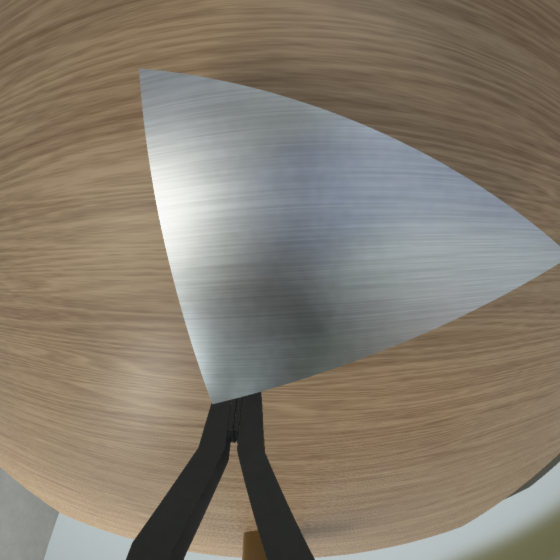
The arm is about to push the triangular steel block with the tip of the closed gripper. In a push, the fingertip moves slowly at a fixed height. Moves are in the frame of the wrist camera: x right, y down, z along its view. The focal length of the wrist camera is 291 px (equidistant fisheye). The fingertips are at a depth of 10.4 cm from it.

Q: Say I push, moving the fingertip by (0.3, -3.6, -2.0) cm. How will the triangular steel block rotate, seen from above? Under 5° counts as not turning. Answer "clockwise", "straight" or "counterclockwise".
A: clockwise

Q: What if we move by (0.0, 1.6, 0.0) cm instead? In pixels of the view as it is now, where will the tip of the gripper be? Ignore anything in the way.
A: (240, 430)
